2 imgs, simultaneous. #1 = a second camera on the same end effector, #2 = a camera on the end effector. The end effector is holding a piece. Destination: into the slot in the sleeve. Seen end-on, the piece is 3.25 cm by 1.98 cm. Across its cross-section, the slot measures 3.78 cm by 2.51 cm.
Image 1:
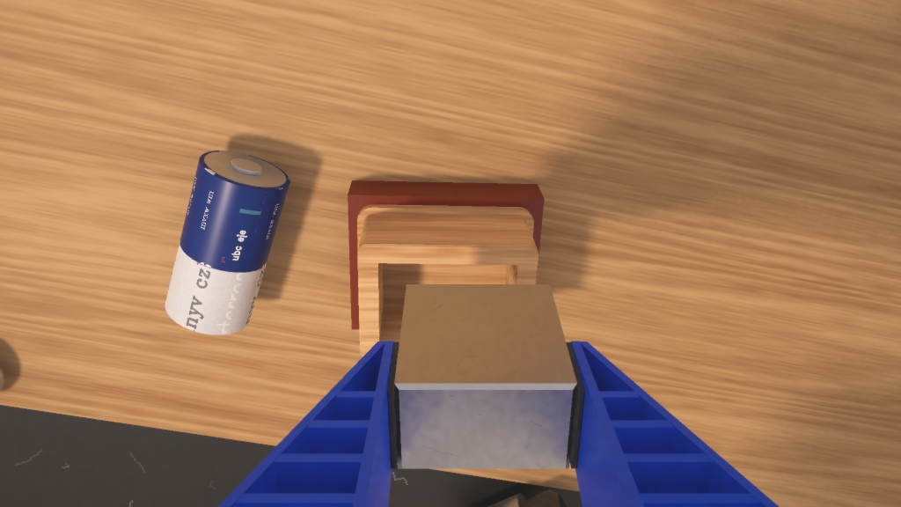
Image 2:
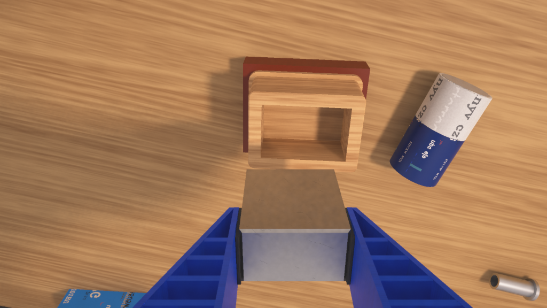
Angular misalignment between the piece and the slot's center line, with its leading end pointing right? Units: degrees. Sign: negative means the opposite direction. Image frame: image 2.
-2.2

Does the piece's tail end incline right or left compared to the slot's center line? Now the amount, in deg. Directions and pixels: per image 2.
Right, 2.2 degrees

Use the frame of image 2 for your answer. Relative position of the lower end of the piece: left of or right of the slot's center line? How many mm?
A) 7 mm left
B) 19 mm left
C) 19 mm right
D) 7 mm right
A

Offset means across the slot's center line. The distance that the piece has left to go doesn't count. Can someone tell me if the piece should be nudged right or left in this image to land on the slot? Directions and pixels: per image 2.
It should be nudged right.

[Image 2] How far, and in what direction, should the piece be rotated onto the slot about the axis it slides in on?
1.9 degrees clockwise

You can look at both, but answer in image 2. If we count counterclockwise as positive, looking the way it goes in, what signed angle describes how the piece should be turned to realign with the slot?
-1.9°

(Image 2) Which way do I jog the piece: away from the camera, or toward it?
toward

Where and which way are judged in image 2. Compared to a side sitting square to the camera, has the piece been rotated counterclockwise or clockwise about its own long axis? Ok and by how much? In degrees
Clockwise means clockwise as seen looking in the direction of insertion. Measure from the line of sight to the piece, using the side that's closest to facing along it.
Clockwise, 4.4 degrees

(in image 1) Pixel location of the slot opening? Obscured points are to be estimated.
[447, 305]

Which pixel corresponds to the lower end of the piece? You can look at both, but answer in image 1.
[477, 319]

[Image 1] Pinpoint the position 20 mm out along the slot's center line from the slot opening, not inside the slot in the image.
[449, 343]

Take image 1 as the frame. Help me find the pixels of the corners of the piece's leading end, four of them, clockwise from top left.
[410, 285], [545, 285], [540, 352], [412, 352]

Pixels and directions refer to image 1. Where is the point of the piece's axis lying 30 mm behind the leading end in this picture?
[482, 399]

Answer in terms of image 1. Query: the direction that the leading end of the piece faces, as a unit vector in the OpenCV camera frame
[0.00, -0.43, 0.90]

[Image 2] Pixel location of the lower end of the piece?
[289, 191]

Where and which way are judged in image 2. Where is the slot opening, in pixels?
[304, 134]

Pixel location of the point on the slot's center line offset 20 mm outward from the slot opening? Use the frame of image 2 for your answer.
[306, 155]

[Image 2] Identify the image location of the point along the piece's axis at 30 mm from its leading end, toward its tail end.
[293, 239]

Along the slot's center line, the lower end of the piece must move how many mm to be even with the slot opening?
28 mm

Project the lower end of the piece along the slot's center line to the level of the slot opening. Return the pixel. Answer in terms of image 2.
[289, 157]

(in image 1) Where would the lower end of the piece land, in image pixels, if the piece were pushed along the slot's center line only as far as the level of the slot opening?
[469, 267]

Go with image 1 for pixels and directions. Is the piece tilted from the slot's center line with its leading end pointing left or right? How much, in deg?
Right, 2.2 degrees

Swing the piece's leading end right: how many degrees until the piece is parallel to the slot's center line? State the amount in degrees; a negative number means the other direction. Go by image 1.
-2.2
